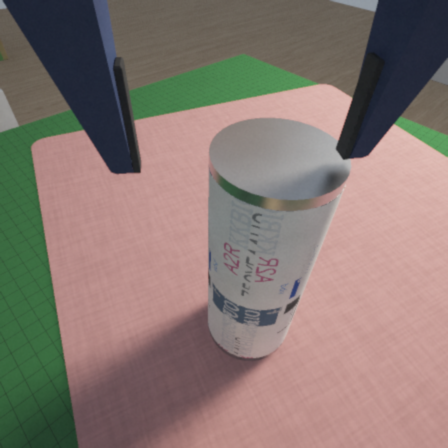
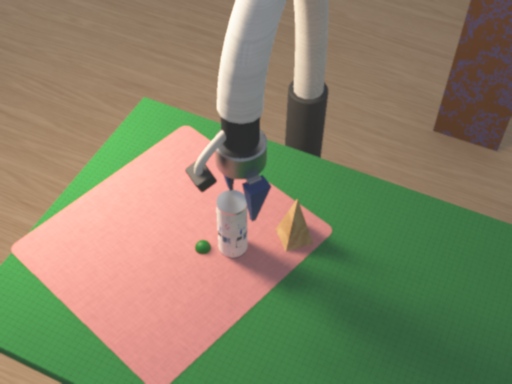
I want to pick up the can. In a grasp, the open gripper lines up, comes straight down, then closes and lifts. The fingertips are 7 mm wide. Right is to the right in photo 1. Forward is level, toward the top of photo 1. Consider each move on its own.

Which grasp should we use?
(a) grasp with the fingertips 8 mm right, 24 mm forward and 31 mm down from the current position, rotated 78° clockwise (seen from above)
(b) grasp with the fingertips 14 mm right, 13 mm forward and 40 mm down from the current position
(b)
